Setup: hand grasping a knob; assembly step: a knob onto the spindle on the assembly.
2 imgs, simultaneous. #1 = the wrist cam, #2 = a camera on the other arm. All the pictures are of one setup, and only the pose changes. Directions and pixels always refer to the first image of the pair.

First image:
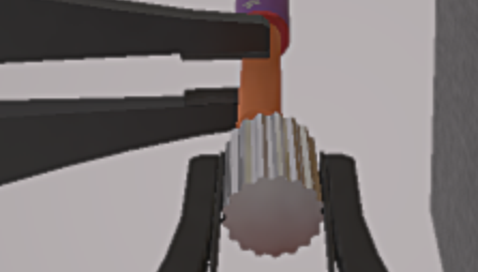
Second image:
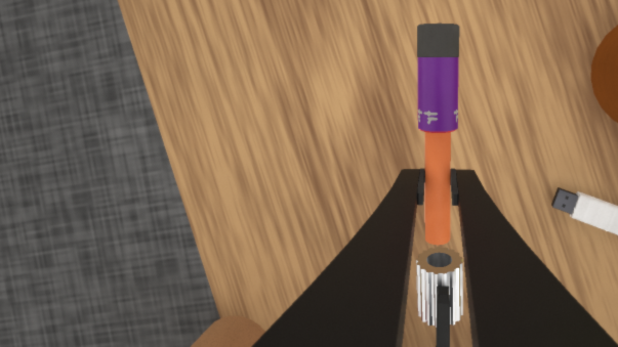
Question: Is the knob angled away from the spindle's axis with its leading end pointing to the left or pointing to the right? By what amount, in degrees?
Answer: left, 1°

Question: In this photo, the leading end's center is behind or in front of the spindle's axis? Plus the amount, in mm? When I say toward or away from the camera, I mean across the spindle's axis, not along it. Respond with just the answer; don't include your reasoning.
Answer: in front, 0.7 mm

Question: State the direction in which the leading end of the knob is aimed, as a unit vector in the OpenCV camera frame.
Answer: [-0.06, -0.55, 0.83]

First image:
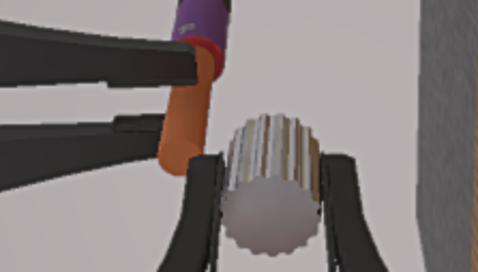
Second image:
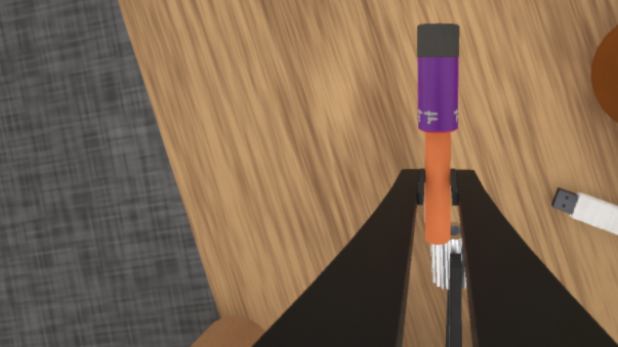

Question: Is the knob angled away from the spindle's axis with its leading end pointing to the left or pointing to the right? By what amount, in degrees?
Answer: right, 2°

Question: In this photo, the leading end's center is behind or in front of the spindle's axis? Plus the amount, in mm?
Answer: in front, 7.4 mm

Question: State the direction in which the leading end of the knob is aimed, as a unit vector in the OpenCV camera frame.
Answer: [0.00, -0.54, 0.84]

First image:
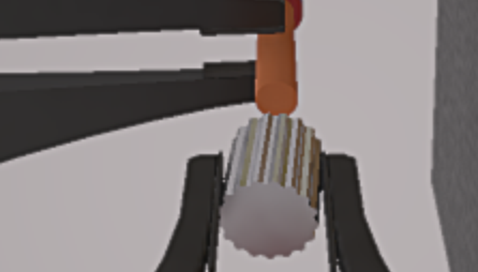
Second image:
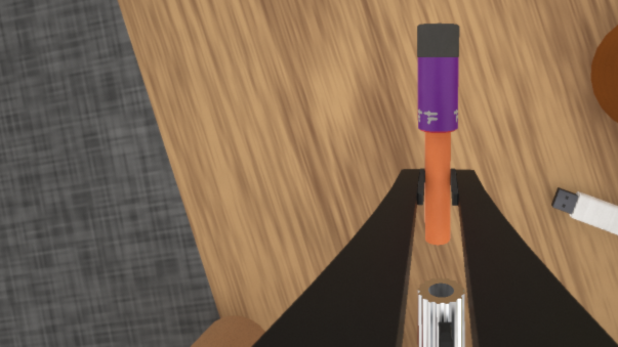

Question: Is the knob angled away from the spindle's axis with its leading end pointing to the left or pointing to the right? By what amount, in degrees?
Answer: right, 5°

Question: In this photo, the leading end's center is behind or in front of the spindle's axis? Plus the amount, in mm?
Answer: in front, 1.4 mm

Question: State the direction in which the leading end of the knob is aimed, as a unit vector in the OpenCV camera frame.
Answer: [0.05, -0.59, 0.81]

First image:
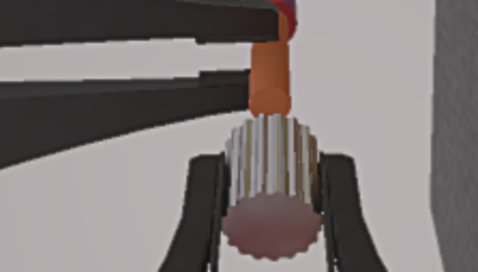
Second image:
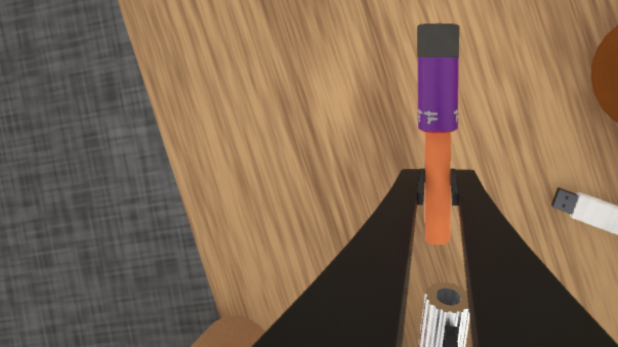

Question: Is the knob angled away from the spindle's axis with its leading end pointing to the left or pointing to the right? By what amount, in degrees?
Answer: 0°

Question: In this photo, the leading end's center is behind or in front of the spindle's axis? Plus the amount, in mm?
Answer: in front, 4.0 mm

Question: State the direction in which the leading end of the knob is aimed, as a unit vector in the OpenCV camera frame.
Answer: [-0.03, -0.67, 0.75]

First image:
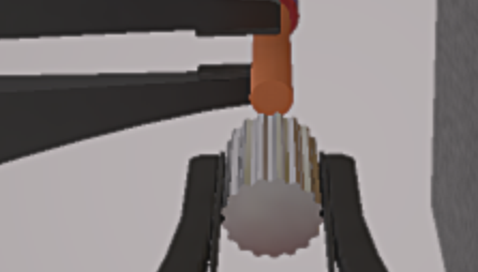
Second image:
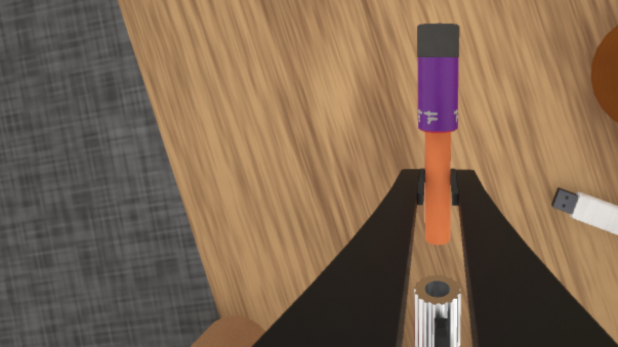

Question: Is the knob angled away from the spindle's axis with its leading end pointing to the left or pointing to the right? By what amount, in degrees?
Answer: 0°

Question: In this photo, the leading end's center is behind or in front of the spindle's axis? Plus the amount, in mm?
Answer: 0.0 mm

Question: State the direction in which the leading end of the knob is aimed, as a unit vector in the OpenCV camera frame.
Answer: [-0.04, -0.57, 0.82]

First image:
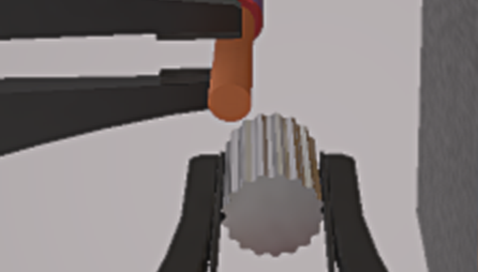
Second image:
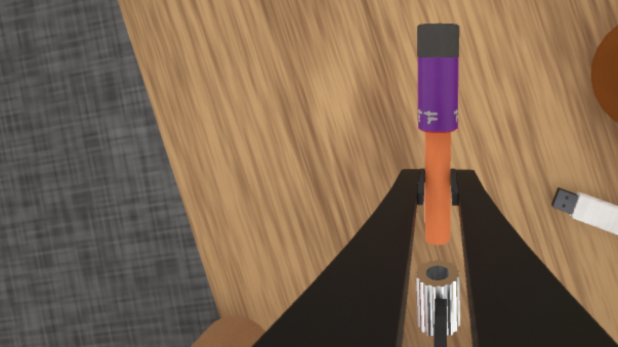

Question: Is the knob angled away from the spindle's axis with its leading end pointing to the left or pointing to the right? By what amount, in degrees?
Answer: left, 1°

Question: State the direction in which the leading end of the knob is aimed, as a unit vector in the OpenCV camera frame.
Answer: [-0.06, -0.54, 0.84]
